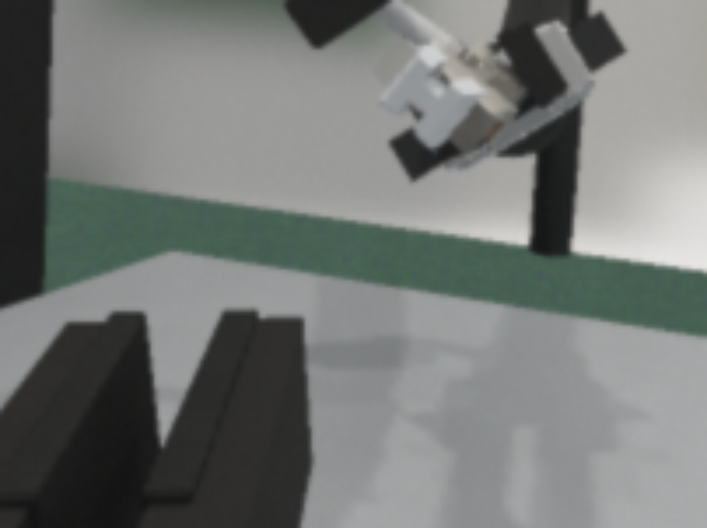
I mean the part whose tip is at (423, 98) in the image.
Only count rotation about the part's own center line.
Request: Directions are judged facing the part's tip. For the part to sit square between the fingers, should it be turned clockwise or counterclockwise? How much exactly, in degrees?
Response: 18° clockwise

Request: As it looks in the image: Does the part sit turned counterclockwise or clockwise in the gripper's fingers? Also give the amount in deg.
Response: 18° counterclockwise

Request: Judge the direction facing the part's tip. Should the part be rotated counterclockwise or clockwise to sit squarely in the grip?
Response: Clockwise

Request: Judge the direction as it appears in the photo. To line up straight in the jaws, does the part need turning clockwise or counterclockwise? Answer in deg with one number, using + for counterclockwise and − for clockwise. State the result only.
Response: -18
